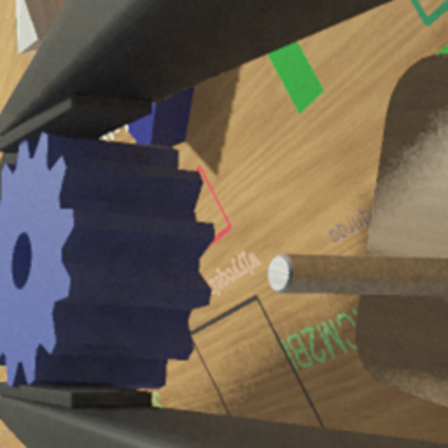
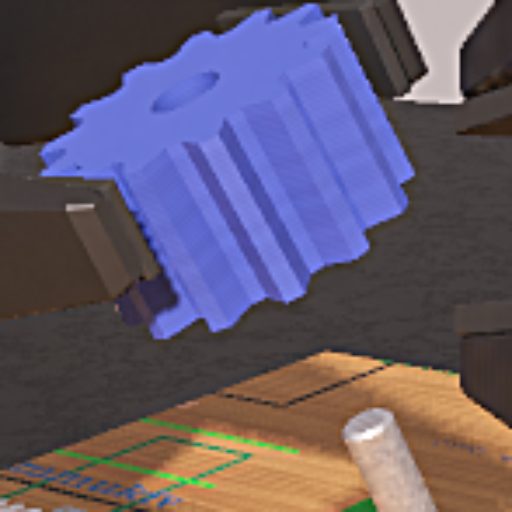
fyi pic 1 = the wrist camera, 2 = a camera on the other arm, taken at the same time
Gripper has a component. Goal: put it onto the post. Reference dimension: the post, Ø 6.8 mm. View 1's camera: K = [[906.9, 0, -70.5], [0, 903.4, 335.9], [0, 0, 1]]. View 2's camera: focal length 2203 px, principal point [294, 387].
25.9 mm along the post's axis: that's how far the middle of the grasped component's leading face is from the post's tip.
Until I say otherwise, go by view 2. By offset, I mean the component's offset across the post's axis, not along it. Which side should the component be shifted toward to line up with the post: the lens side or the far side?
the lens side

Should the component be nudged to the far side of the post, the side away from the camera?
No

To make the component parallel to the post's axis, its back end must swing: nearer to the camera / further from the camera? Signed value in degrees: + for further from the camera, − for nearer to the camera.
1

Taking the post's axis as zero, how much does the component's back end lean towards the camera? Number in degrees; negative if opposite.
1

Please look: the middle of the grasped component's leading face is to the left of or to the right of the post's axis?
left

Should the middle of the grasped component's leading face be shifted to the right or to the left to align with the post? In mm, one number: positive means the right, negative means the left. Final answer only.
1

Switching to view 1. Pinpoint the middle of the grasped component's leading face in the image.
[147, 270]

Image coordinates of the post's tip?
[278, 273]

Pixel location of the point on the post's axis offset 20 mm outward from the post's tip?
[170, 271]

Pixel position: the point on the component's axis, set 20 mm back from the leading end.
[29, 261]

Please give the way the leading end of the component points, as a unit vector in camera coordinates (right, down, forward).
[0.97, 0.05, 0.25]

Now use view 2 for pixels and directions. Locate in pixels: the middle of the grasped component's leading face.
[267, 242]

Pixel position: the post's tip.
[365, 421]

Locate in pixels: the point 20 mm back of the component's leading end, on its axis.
[190, 101]

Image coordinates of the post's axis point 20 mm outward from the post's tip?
[301, 286]

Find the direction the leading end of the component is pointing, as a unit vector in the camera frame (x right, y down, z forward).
[0.44, 0.79, 0.42]

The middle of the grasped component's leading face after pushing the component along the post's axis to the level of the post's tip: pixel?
[350, 417]

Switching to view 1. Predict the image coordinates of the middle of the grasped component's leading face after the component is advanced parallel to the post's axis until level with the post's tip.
[290, 273]

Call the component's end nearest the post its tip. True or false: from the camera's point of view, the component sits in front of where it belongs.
True
